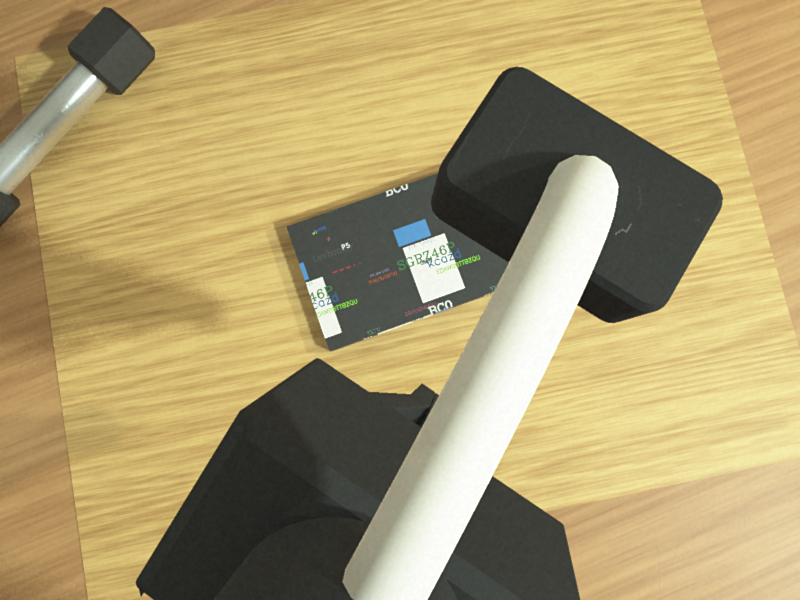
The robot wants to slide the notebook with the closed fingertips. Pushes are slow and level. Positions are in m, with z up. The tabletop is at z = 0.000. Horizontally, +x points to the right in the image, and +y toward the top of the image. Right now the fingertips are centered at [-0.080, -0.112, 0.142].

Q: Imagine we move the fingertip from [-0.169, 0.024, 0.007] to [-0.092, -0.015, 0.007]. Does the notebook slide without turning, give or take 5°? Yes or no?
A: No
